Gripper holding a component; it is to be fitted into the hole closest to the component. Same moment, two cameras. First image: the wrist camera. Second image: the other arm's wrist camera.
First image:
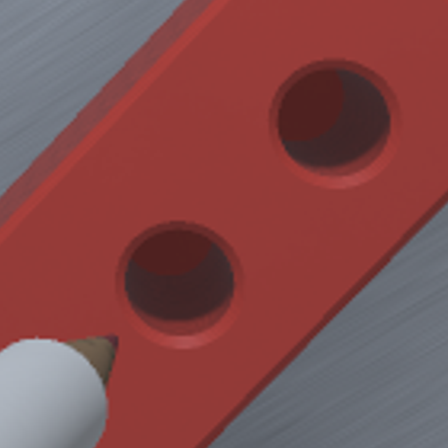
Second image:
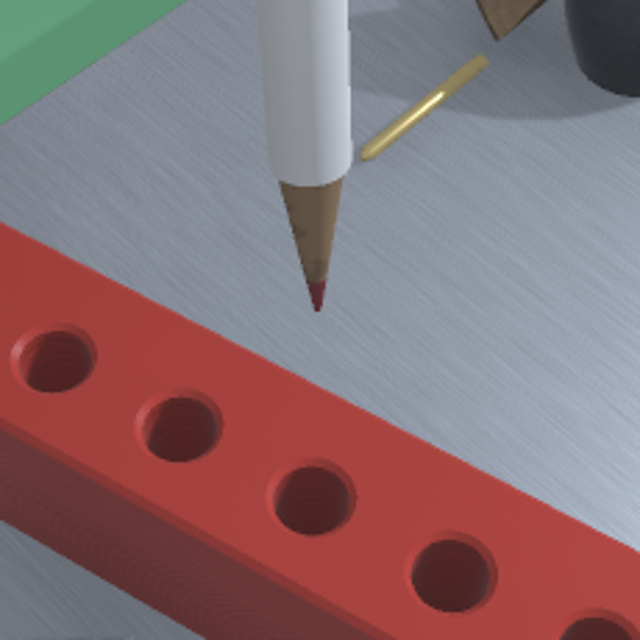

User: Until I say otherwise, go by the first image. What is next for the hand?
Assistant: Tilt the component's tail end 13° right, pivoting on its leading end. Shift the component 8.5 mm right and 2.5 mm down in the image. Then guide it straight in.
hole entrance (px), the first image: (179, 284)
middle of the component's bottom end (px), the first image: (113, 340)
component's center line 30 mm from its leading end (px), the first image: (33, 411)
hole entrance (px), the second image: (311, 497)
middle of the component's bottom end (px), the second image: (317, 309)
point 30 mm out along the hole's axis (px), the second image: (311, 411)
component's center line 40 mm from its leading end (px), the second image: (305, 74)
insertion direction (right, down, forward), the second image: [-0.01, 0.47, 0.88]
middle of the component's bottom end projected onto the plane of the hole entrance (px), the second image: (315, 453)
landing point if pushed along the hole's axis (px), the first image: (111, 262)
